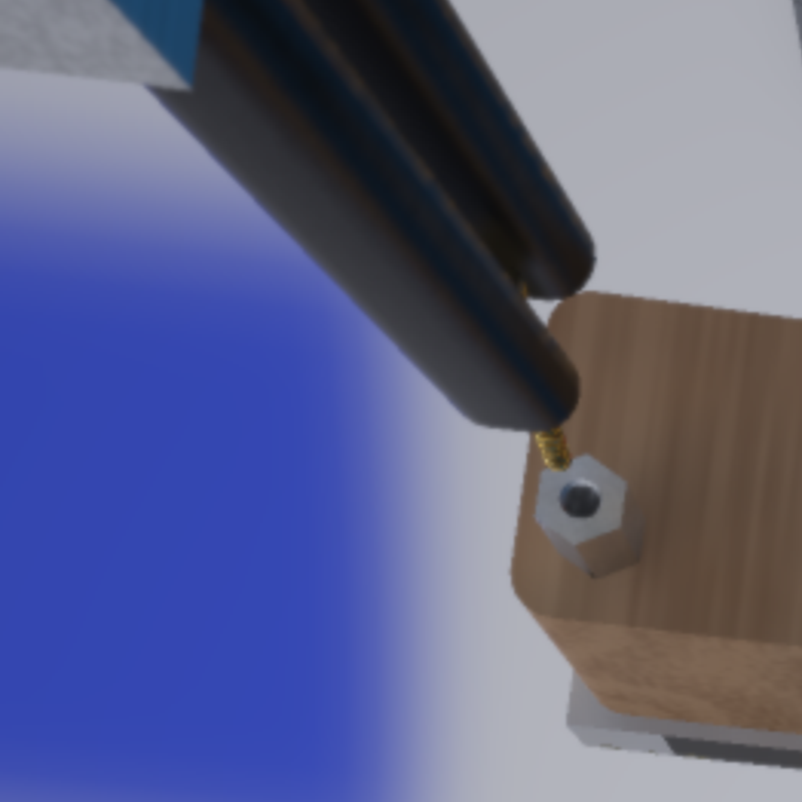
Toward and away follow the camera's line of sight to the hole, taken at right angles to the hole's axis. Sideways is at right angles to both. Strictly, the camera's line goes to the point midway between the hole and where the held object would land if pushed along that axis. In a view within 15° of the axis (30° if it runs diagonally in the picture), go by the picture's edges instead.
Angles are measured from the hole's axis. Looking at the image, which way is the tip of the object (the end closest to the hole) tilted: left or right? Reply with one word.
left
